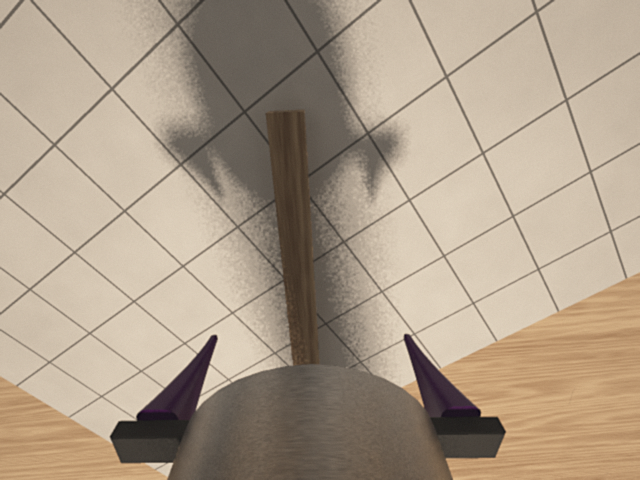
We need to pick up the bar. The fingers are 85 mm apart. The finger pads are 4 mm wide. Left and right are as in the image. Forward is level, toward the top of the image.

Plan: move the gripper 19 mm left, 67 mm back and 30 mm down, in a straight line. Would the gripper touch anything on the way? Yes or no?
No

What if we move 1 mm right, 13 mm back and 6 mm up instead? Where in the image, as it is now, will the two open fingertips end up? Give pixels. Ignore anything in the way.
[221, 367] and [406, 365]

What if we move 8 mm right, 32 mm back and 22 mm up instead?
[233, 429] and [427, 426]

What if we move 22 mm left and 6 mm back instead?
[172, 348] and [355, 347]

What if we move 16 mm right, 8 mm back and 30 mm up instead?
[243, 407] and [463, 405]

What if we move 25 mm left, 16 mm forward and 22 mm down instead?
[174, 281] and [346, 281]

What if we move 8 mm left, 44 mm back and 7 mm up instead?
[210, 416] and [381, 414]

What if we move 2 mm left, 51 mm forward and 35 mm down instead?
[218, 204] and [393, 205]

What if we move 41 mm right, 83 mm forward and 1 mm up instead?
[305, 150] and [550, 153]
